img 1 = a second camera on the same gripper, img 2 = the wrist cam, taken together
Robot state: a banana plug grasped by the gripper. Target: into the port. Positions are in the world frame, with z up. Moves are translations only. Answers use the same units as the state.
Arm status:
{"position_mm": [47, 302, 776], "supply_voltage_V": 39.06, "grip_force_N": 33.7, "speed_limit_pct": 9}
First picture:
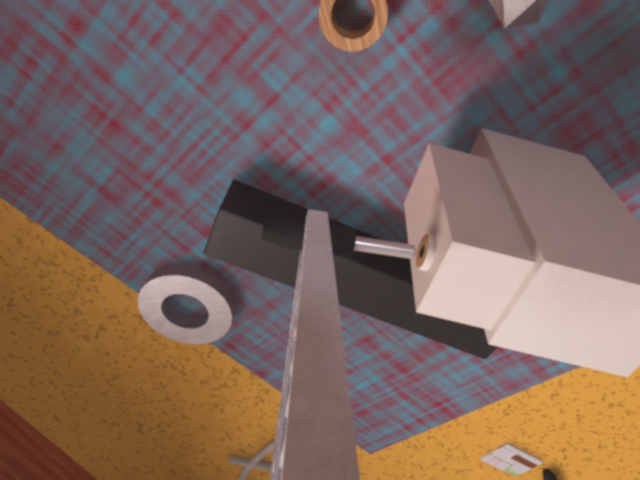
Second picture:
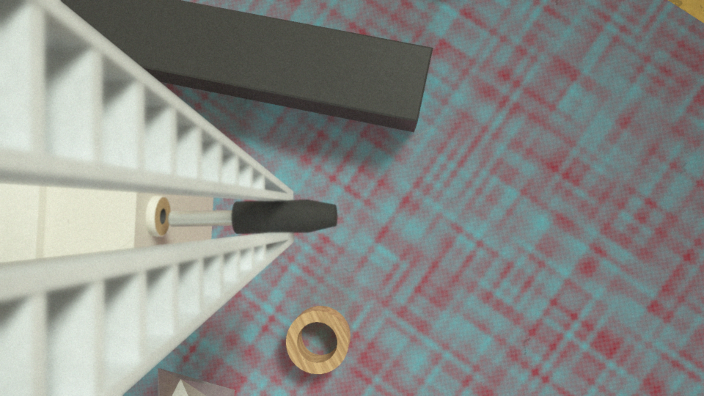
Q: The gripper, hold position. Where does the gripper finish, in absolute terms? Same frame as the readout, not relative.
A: [47, 302, 776]
